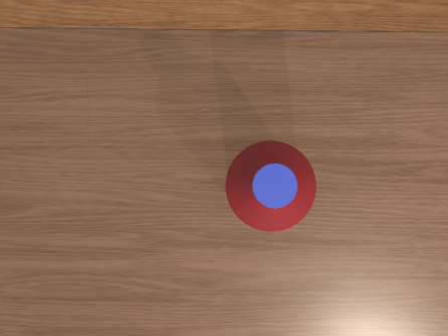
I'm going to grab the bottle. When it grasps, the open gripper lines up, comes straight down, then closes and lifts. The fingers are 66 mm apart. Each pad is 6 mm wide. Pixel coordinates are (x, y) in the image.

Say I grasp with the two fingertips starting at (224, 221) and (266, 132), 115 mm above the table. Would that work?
No.
